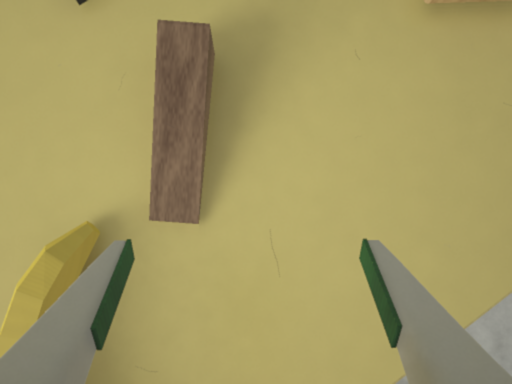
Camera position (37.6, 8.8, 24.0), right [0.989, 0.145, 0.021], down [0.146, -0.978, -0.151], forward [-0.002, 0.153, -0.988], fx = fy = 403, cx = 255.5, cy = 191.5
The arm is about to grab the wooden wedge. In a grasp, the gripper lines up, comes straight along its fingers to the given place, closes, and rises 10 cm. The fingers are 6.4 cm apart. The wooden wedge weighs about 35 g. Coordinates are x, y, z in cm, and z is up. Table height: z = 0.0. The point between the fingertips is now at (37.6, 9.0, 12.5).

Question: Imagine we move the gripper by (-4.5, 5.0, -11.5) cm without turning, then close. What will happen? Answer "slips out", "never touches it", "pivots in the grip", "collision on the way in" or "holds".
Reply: holds

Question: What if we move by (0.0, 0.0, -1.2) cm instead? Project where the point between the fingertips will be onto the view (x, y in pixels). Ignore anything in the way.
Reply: (247, 249)

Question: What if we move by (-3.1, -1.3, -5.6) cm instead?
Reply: (169, 271)

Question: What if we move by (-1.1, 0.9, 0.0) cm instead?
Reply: (215, 211)
